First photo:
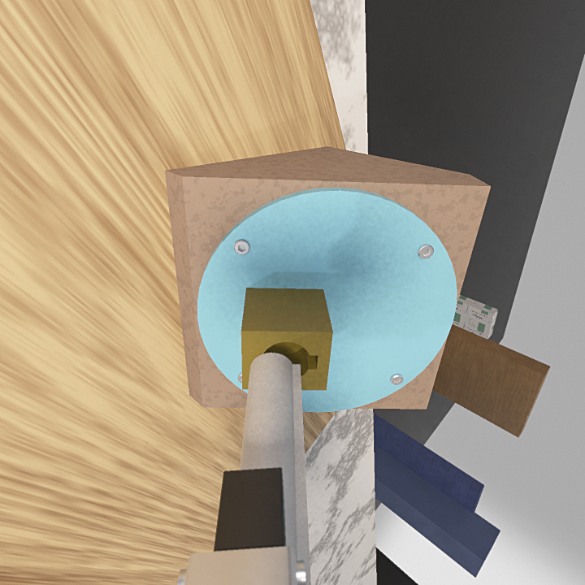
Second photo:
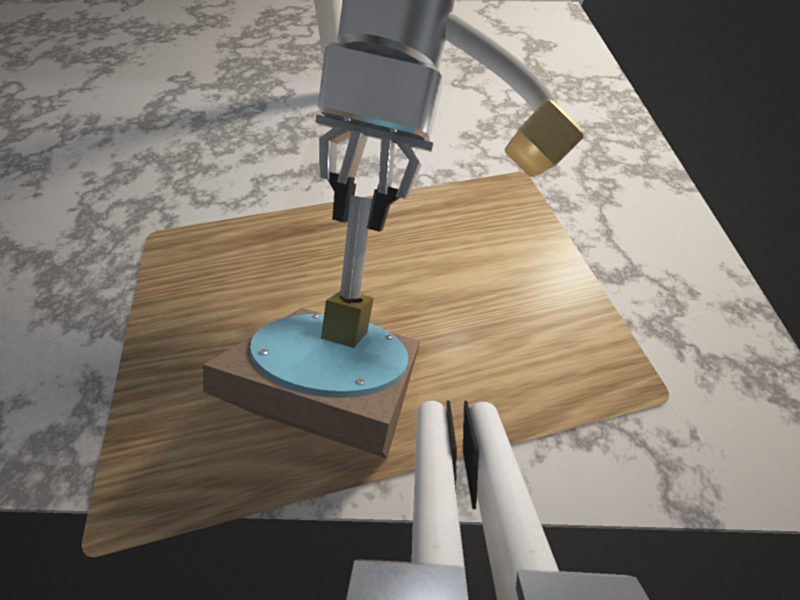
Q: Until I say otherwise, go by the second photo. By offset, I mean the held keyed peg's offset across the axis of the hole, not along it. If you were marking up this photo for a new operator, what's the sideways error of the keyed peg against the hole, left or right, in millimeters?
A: Left, 1 mm
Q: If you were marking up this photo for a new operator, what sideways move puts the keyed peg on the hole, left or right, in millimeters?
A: Right, 1 mm
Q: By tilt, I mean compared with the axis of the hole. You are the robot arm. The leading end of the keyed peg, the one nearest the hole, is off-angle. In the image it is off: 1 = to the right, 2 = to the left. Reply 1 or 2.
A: 1
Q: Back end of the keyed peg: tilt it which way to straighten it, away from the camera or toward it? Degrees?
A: Toward the camera, 2.1°
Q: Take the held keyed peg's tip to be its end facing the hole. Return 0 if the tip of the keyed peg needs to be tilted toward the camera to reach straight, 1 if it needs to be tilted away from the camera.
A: 1
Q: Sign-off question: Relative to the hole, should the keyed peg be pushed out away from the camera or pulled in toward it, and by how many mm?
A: In toward the camera, 6 mm
